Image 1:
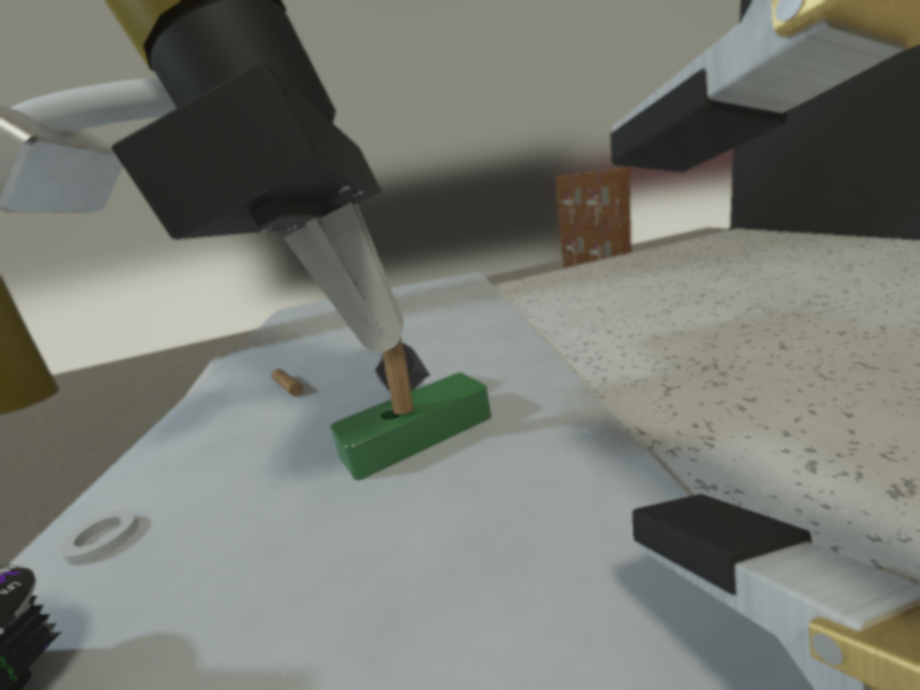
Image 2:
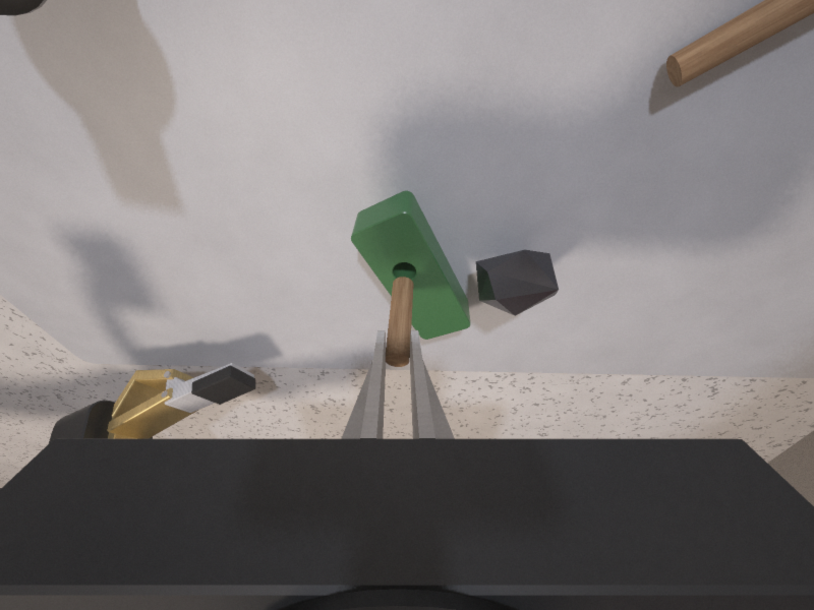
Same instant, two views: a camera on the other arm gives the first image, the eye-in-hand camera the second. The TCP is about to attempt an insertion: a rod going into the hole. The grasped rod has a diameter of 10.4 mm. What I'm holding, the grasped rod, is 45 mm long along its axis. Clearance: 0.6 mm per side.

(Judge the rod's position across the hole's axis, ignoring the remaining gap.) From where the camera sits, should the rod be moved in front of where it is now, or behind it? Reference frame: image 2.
in front
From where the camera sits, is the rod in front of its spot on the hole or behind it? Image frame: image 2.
behind
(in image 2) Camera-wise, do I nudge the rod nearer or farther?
nearer
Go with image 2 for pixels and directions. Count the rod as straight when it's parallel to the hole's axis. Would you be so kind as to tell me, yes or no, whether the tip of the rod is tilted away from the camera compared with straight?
No
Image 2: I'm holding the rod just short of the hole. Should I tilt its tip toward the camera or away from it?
Away from the camera.
